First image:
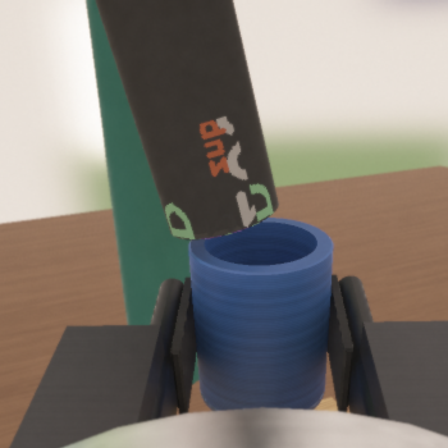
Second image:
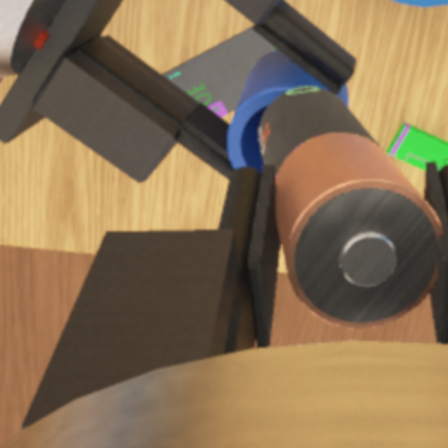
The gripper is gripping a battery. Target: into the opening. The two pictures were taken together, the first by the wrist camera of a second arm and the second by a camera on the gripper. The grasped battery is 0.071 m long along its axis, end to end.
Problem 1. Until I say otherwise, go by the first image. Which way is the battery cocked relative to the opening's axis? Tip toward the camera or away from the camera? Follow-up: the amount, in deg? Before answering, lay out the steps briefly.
If it were straight, the battery would be seen about 70° from end-on
It's seen about 73° from end-on
Its back end leans 73 - 70 = 3° away from the camera, so its tip points toward the camera
Answer: toward, 3°
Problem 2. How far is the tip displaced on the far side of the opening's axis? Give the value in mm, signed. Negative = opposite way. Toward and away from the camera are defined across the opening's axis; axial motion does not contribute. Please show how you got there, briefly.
The first image: tip at [224, 218], opening at [260, 241]
The second image: tip at [307, 134], opening at [288, 146]
Let g be the gap along the axis, d the offset away from the first image's camera, and s the offset to the right in the first image
s ≈ -6.7 mm
In the first image it looks 4.5 mm out along the axis: 0.92 g + 0.38 d + 0.01 s = 4.5
In the second image it looks 3.6 mm across the axis (right is positive): 0.9 d - 0.43 s = 3.6
Solving: g = 4.6 mm, d = 0.8 mm
Answer: 0.8
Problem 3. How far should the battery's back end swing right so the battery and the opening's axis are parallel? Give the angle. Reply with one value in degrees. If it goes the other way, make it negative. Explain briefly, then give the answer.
Tip at [224, 218]
30 mm back along its center line: [177, 46]
If it were straight, that would be at [216, 41]
The difference has a component of 39.7 px left
At about 6.16 px/mm, that's 39.7 / 6.16 = 6.4 mm
Its back end leans asin(6.4 / 30) = 12° that way, so its tip points right
Answer: 12
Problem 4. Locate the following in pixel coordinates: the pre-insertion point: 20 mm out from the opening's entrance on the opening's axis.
[259, 134]
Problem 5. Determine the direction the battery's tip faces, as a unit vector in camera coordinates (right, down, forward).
[0.23, 0.86, 0.45]
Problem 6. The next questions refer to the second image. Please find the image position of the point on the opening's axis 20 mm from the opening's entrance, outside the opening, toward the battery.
[281, 185]
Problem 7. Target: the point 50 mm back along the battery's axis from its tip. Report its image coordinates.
[343, 207]
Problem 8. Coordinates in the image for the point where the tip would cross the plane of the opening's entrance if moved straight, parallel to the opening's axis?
[308, 126]
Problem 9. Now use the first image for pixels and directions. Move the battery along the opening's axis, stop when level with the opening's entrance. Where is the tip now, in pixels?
[225, 240]
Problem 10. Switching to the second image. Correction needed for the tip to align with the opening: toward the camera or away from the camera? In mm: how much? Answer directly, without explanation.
away, 5.6 mm
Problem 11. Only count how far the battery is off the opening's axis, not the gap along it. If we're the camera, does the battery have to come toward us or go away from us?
away from us
